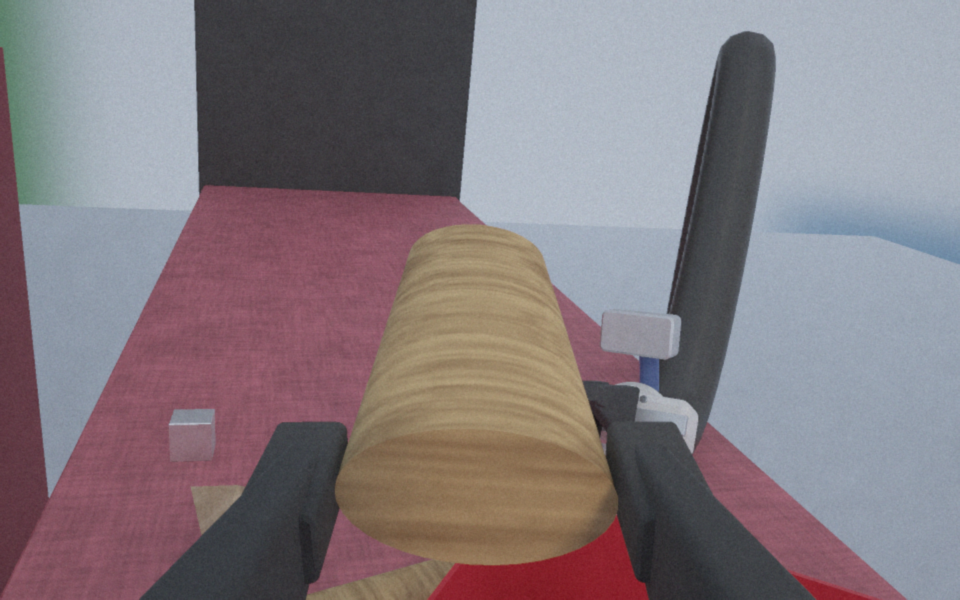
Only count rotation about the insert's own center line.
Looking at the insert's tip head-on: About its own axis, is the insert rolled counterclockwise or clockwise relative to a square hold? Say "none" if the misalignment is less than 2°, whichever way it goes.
Counterclockwise
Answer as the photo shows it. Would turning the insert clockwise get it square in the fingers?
No
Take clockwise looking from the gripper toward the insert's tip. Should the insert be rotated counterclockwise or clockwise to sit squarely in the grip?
Counterclockwise
